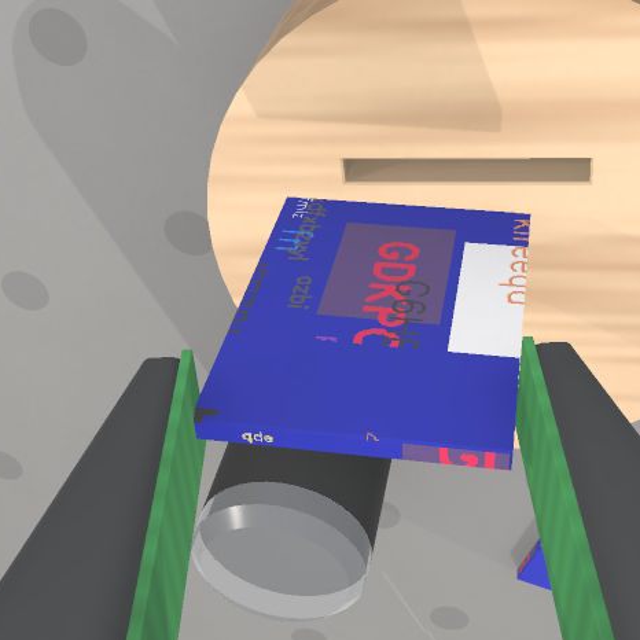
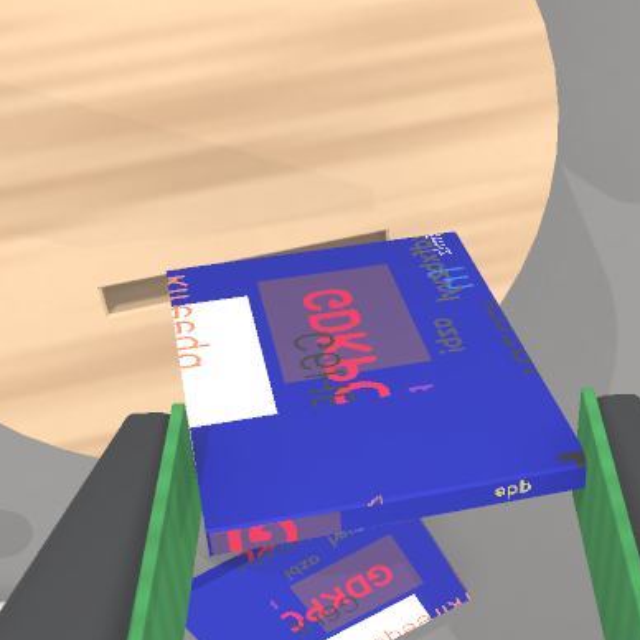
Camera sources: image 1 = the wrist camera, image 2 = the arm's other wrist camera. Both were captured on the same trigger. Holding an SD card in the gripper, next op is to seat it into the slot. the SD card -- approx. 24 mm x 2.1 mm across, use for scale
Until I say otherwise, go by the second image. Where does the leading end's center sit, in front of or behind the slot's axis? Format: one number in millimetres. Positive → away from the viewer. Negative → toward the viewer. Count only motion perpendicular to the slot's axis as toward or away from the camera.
-2

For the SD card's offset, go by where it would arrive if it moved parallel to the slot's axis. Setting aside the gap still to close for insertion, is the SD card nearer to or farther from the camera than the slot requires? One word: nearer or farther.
nearer

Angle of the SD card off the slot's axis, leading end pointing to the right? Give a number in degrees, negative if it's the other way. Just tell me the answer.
0

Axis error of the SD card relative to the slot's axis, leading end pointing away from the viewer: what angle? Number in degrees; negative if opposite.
0

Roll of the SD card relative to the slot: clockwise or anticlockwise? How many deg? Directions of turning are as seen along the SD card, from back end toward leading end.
clockwise, 4°

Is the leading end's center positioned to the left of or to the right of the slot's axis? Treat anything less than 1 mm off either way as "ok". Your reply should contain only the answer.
right

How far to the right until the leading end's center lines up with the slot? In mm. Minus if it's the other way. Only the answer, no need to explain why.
-6

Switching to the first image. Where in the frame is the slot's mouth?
(464, 171)

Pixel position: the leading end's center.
(407, 213)

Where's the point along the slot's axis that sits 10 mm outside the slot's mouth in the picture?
(454, 226)

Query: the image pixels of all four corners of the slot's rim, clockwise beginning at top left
(342, 159), (591, 159), (589, 183), (345, 182)

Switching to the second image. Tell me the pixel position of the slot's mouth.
(249, 273)

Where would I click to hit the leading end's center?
(314, 260)

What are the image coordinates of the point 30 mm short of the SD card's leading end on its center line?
(398, 489)

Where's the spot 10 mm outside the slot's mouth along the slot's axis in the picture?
(265, 334)

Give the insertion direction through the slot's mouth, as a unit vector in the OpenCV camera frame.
[-0.25, -0.56, 0.79]

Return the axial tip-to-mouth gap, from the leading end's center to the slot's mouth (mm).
4 mm

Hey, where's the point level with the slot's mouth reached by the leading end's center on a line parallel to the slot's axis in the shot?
(306, 237)

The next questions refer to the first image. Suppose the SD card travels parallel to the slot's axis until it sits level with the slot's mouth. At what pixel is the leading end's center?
(412, 191)
